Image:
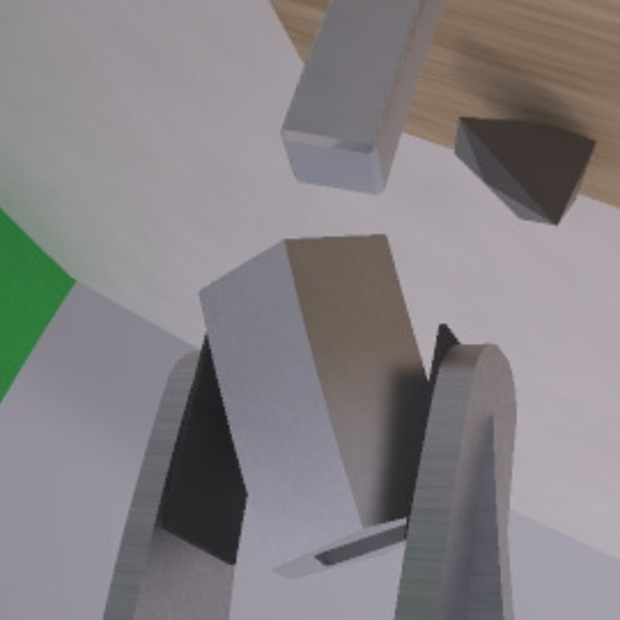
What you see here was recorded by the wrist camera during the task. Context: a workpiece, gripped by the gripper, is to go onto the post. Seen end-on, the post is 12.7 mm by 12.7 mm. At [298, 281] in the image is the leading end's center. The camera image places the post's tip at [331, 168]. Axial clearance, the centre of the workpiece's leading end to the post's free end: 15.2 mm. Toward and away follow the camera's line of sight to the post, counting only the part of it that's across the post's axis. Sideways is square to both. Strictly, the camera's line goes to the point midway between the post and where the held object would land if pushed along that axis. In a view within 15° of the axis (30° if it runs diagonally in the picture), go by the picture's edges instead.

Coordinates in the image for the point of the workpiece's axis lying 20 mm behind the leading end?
[341, 440]

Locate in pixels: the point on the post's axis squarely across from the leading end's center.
[298, 281]

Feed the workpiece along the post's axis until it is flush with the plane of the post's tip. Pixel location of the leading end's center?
[331, 168]

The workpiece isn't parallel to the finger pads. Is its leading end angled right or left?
left

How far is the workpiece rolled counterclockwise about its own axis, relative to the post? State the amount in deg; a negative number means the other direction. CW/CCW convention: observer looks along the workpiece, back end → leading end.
-2

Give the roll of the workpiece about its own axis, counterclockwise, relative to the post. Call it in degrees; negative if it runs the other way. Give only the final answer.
-2

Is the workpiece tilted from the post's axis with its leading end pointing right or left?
left

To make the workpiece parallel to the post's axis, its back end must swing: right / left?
left
